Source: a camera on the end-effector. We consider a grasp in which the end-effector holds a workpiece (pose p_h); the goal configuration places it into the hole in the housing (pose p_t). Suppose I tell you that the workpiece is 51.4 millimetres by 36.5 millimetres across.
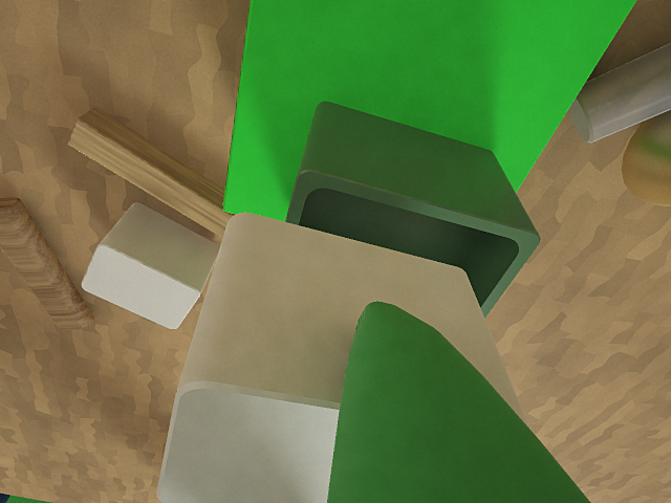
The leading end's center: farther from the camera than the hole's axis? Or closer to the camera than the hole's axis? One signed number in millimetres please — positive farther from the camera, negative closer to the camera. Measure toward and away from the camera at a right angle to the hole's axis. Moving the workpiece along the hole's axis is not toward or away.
-3.8
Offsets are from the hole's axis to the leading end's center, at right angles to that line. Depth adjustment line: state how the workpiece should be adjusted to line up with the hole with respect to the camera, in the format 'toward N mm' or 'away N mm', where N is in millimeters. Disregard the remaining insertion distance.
away 3.8 mm
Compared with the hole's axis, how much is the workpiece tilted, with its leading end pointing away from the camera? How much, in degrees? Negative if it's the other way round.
-1
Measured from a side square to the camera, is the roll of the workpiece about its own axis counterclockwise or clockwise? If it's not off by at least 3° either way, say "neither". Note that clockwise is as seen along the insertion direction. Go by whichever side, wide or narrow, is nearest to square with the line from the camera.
clockwise
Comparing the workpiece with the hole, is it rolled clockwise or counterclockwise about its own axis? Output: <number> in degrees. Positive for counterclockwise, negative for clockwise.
-3
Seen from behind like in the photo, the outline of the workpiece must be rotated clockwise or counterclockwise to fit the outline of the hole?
counterclockwise
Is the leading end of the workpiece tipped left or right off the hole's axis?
left
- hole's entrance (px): (392, 273)
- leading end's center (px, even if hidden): (331, 302)
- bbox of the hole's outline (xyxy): [278, 183, 526, 342]
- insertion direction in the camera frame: [0.06, -0.61, 0.79]
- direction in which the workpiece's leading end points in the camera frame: [-0.03, -0.62, 0.79]
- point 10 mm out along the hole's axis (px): (394, 301)
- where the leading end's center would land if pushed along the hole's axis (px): (335, 261)
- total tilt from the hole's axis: 5°
